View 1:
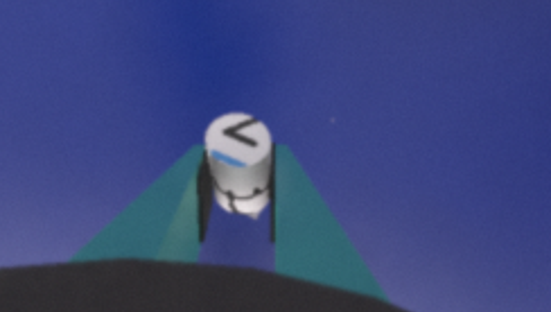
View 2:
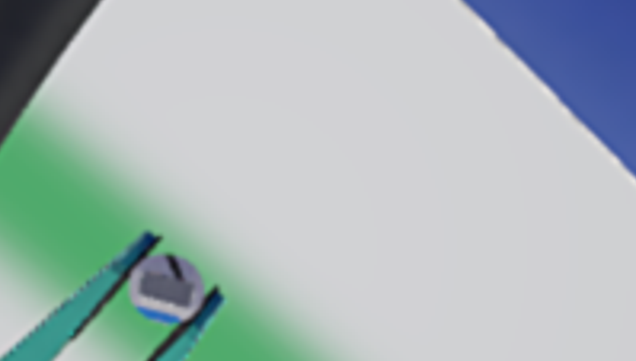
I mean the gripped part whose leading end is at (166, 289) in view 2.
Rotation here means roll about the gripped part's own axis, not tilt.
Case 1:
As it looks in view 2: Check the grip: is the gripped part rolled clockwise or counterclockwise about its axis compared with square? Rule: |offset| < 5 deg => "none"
Counterclockwise
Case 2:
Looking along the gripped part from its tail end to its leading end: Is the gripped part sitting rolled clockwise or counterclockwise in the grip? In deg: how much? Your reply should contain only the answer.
26.4 deg clockwise
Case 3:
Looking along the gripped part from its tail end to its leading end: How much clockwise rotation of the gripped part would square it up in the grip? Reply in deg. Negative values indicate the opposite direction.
-26.4
